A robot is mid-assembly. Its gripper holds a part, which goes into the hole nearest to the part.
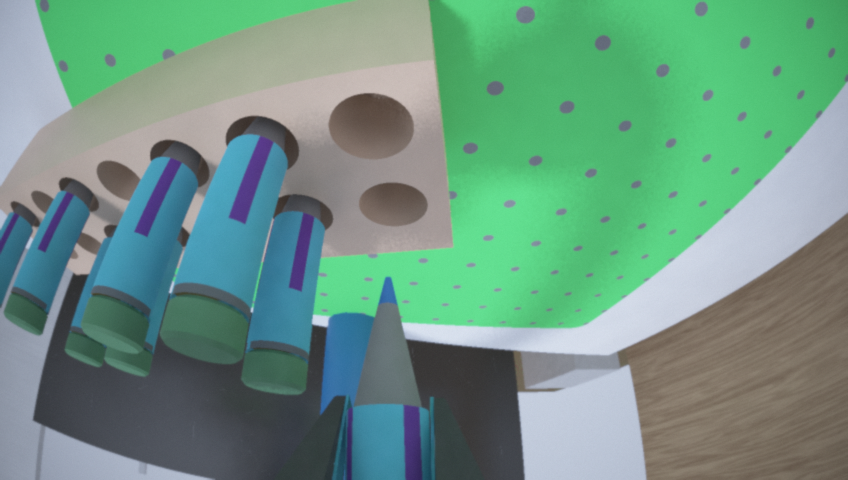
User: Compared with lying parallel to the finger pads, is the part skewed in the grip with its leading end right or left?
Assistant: Left

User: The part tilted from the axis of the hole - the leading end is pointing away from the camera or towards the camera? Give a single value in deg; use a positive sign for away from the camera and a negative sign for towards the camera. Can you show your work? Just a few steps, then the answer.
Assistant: If it were straight, the part would be seen about 62° from end-on
It's seen about 57° from end-on
Its tail end leans 62 - 57 = 5° towards the camera, so its leading end points away from the camera
So: 5

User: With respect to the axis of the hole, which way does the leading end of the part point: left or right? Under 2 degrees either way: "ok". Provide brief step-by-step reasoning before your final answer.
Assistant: Leading end at (388, 278)
30 mm back along its center line: (387, 393)
If it were straight, that would be at (385, 395)
The difference has a component of 2.0 px right
At about 4.57 px/mm, that's 2.0 / 4.57 = 0.4 mm
Its tail end leans asin(0.4 / 30) = 1° that way, so its leading end points left
So: ok

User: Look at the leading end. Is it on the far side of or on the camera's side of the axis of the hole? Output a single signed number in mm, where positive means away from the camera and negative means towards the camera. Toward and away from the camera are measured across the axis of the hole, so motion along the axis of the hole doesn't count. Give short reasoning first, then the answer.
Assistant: Leading end at (388, 278), hole at (393, 205)
Gap along the axis ≈ 28.3 mm
Pushed straight in, it lands at (391, 194)
Its miss has a component of 11.7 px towards the camera
Scale that way ≈ 2.12 px/mm
Offset = 11.7 / 2.12 = 5.5 mm
So: -5.5

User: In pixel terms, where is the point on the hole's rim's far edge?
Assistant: (392, 226)

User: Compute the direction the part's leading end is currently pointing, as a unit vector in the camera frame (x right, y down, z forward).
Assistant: [-0.04, -0.77, 0.63]

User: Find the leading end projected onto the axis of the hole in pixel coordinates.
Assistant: (390, 287)

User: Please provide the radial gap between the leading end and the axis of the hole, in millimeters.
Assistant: 5.5 mm
